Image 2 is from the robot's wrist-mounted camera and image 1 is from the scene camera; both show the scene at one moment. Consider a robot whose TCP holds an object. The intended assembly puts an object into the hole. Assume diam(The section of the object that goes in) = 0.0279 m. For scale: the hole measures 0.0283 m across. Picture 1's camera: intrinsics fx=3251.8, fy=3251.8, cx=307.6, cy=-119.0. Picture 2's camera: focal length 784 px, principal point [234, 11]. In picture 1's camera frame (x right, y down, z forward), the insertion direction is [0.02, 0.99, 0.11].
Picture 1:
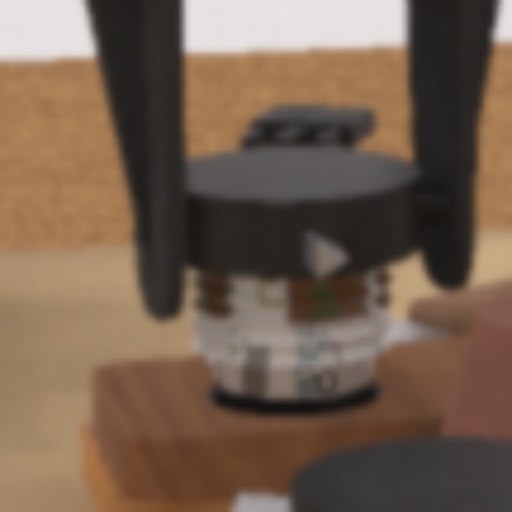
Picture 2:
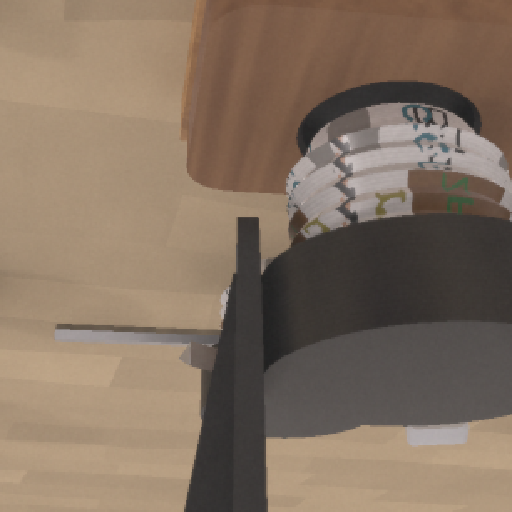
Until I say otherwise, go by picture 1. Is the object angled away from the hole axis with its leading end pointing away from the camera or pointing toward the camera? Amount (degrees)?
0°

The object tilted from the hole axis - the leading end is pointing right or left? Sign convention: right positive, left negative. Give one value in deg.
0

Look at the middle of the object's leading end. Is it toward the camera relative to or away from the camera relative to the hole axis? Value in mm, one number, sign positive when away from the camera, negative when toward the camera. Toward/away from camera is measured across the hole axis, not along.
0.0
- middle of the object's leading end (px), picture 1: [293, 377]
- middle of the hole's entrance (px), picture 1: [294, 393]
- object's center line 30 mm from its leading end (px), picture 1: [290, 206]
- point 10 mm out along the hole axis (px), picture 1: [293, 336]
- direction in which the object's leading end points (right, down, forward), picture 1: [0.02, 0.99, 0.12]
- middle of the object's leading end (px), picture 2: [389, 149]
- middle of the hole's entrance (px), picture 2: [387, 135]
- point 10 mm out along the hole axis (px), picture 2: [396, 189]
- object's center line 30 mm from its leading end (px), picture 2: [419, 336]
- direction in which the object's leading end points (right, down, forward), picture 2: [0.00, -0.75, 0.66]
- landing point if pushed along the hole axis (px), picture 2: [387, 135]
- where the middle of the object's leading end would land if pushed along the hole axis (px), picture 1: [293, 393]
